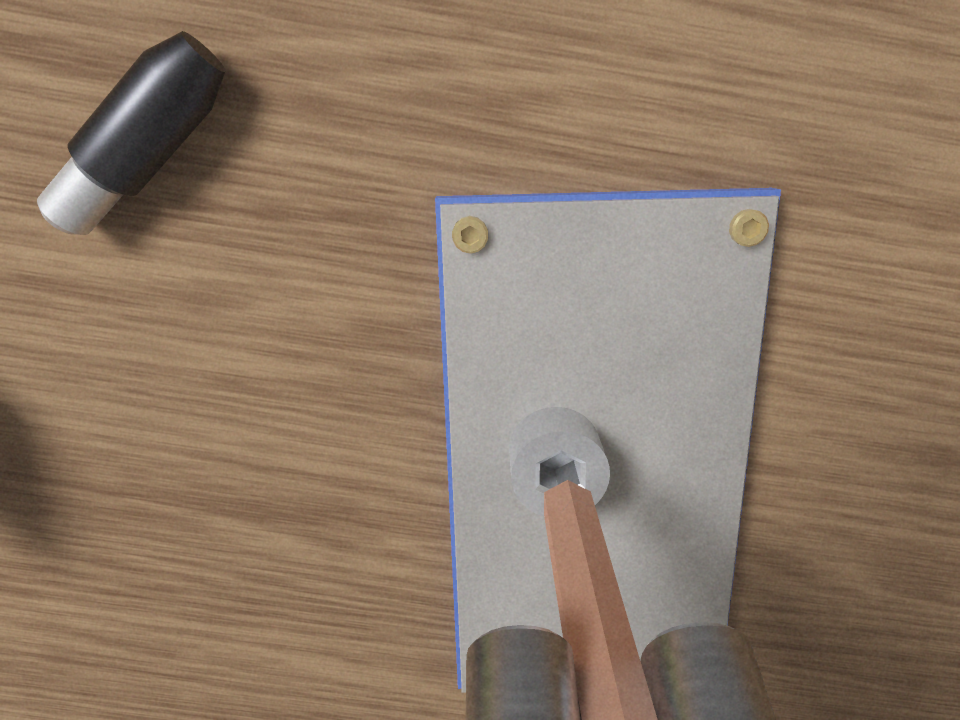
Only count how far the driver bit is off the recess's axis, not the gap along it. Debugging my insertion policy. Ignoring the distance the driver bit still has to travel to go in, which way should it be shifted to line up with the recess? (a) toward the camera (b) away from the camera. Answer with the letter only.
b
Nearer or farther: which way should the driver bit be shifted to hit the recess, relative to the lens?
Farther
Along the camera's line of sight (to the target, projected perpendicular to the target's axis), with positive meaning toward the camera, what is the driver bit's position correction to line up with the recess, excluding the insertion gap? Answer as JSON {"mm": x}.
{"mm": -4.9}
